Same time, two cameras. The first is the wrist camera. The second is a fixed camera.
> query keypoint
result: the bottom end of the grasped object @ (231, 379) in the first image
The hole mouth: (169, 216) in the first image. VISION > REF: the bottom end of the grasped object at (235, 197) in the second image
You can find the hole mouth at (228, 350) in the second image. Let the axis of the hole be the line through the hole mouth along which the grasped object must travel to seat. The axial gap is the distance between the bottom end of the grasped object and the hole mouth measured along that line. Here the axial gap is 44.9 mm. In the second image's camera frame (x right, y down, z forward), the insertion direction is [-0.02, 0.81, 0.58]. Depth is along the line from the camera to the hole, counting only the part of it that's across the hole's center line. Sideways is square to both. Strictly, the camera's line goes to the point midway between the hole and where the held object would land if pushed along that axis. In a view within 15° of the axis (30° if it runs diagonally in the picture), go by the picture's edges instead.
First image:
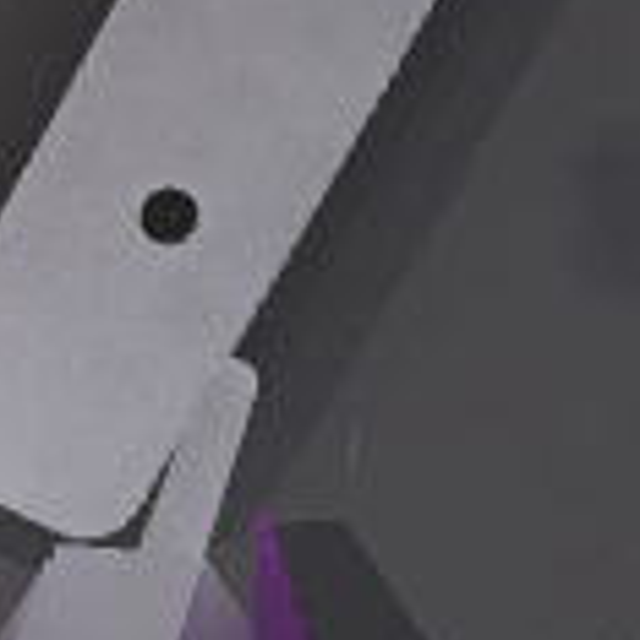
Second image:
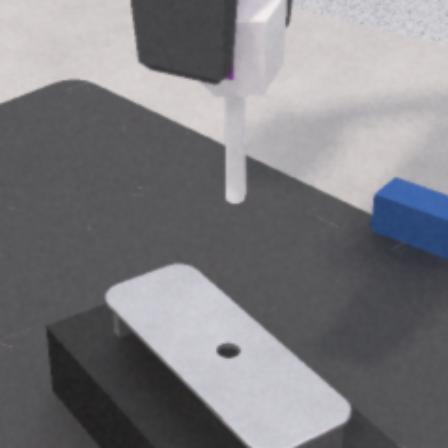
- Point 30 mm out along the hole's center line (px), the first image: (203, 313)
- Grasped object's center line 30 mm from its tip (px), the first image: (162, 576)
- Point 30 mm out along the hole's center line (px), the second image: (230, 252)
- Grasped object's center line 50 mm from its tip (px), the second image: (236, 26)
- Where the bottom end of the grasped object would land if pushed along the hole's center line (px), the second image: (231, 349)
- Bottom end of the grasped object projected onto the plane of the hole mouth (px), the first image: (175, 221)

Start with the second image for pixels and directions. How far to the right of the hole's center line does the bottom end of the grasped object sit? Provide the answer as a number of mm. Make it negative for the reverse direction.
+0.8

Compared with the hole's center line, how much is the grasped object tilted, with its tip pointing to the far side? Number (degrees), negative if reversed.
+18

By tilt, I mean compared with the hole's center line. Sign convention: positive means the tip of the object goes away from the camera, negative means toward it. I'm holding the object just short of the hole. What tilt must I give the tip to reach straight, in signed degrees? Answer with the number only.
-18
